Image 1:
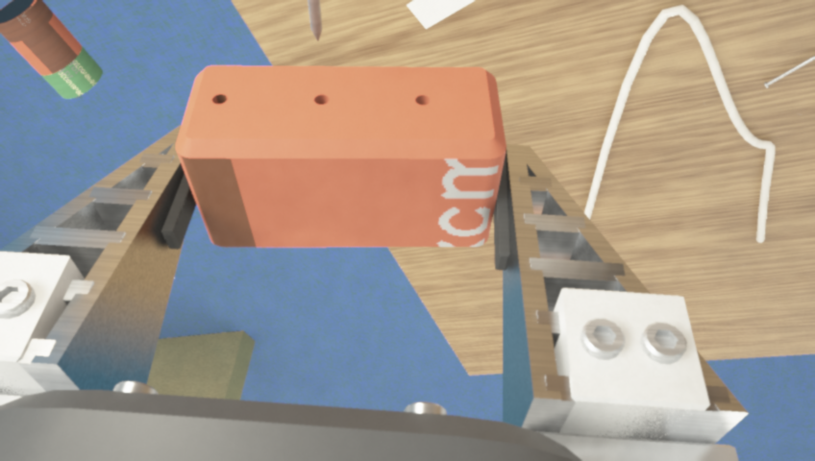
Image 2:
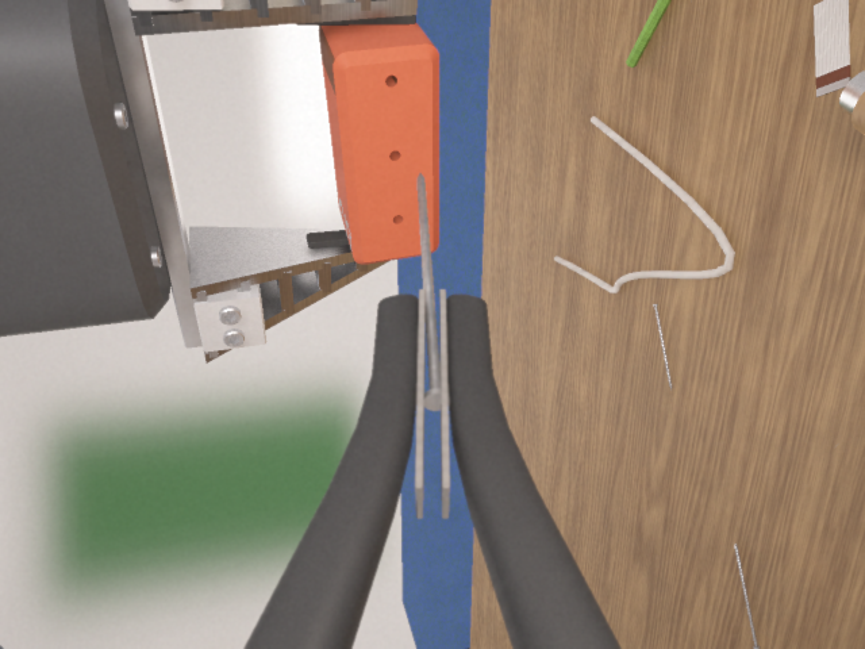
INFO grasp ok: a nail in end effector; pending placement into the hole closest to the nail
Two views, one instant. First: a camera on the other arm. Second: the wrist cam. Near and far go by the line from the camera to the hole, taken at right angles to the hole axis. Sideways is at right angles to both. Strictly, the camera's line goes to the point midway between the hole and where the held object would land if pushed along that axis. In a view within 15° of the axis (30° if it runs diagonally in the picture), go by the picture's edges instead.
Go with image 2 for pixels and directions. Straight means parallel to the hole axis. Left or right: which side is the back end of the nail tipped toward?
Left

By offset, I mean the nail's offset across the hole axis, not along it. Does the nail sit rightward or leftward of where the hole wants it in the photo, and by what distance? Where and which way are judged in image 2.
Rightward, 3.5 mm

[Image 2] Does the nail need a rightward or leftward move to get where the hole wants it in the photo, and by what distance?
Leftward, 3.5 mm
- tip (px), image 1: [318, 40]
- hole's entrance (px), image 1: [321, 99]
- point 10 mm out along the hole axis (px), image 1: [316, 51]
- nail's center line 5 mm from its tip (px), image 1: [315, 18]
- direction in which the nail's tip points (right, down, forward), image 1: [-0.05, 0.43, 0.90]
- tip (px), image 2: [420, 172]
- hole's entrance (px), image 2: [395, 155]
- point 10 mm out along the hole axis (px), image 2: [404, 176]
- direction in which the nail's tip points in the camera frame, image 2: [-0.05, -0.70, 0.72]
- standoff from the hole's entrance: 9.5 mm
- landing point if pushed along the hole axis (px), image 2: [410, 153]
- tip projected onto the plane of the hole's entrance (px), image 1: [323, 85]

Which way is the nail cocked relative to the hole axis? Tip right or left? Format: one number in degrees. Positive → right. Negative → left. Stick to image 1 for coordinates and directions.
0
